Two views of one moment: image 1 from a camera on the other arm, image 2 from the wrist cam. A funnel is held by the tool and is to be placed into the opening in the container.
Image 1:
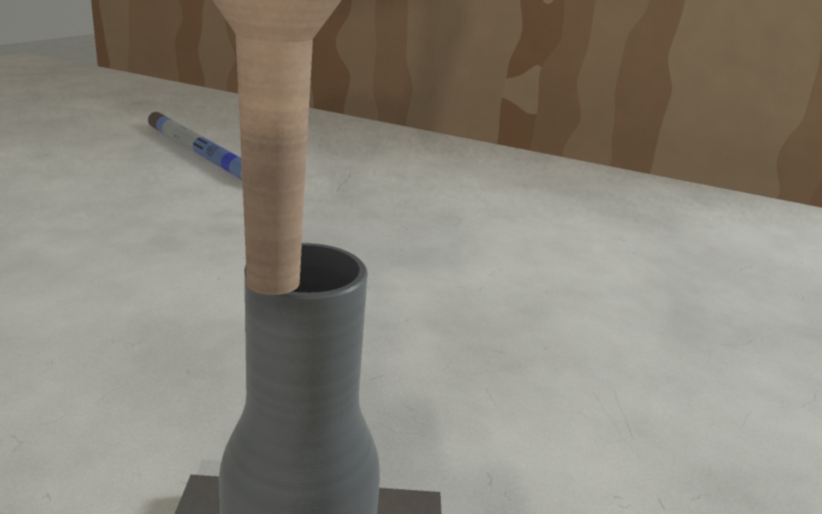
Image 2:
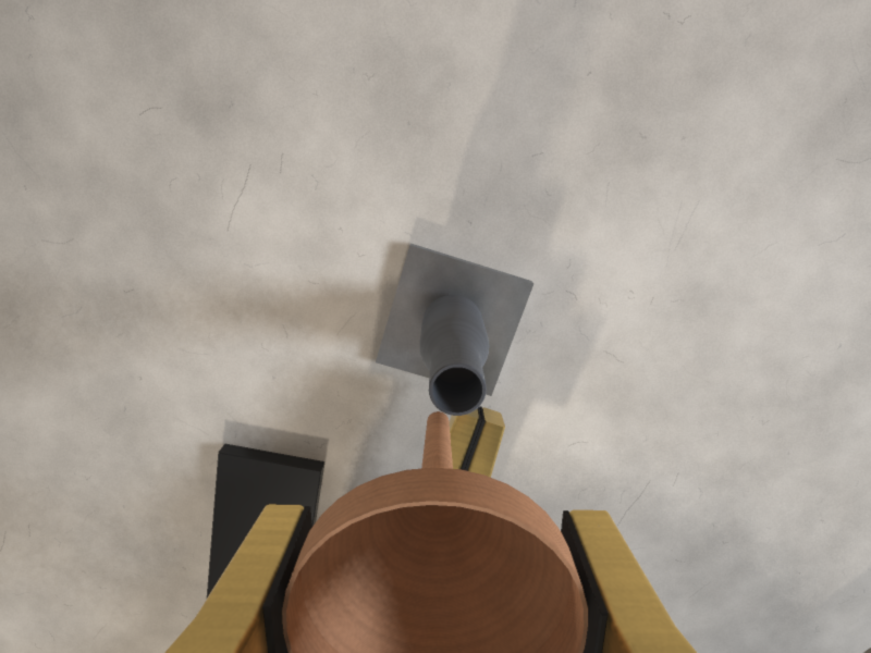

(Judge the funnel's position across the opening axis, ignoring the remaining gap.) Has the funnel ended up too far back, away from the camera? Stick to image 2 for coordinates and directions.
Yes
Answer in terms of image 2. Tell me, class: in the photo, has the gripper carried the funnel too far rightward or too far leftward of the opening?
It has carried it too far leftward.
